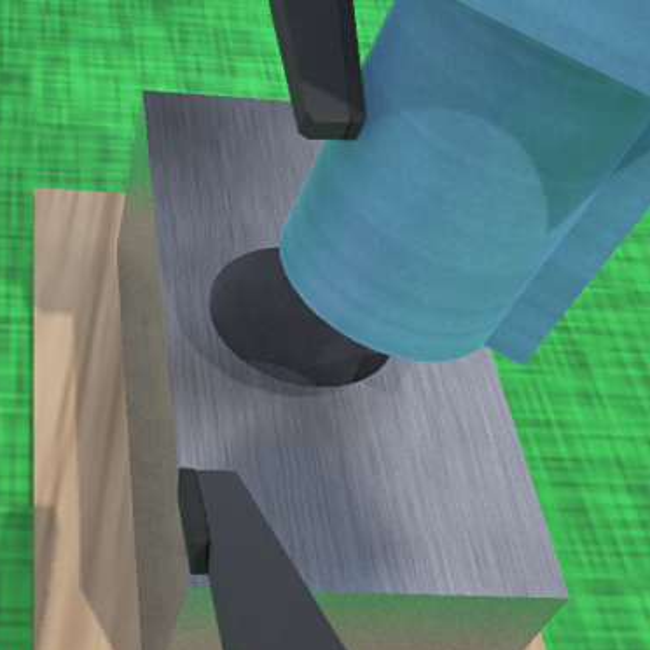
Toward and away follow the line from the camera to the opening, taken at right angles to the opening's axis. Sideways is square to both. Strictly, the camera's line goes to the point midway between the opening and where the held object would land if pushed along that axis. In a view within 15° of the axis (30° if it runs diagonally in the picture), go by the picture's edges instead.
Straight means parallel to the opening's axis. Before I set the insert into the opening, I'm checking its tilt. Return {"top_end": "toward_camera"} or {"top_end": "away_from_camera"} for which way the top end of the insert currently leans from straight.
{"top_end": "away_from_camera"}

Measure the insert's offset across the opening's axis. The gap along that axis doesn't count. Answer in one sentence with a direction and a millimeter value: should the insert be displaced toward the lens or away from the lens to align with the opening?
It should be displaced 19.7 mm away from the lens.

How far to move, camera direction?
19.7 mm away from the camera.

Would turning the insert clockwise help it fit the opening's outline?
No.

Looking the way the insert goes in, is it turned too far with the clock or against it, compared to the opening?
With it

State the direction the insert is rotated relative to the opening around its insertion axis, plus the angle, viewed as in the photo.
clockwise, 29°

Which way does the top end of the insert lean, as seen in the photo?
Right

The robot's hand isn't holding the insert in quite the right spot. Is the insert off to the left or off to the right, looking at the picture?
It's off to the right.

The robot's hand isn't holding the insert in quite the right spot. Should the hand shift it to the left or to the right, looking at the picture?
It should shift it to the left.

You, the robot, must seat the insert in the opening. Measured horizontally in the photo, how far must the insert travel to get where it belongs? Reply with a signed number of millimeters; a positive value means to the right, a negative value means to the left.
-10.9 mm
